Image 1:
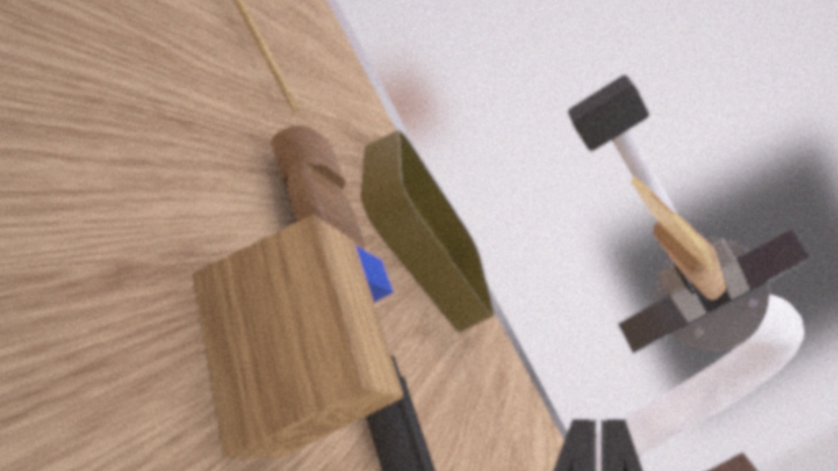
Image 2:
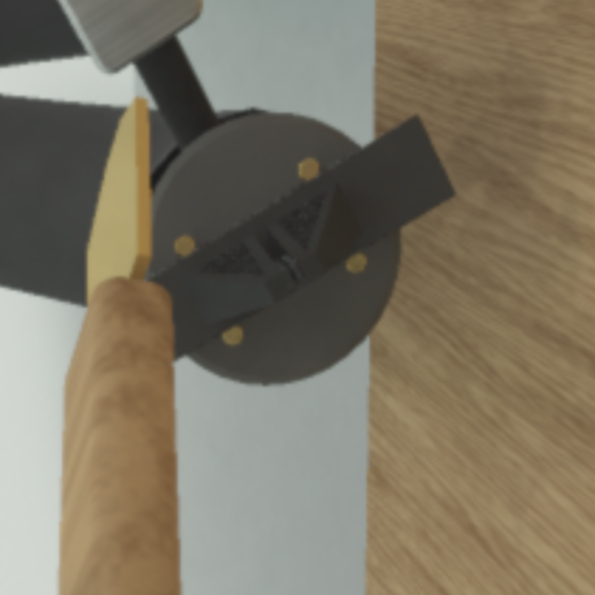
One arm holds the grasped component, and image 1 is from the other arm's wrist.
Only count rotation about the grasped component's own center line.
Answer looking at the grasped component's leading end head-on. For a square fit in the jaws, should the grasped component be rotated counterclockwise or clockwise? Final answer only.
clockwise
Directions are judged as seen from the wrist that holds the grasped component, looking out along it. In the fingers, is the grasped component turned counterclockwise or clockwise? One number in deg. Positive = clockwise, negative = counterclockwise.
+15
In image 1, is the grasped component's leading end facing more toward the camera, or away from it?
toward
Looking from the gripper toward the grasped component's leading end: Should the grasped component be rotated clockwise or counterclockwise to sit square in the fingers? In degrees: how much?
counterclockwise, 15°
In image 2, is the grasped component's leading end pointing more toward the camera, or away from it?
away
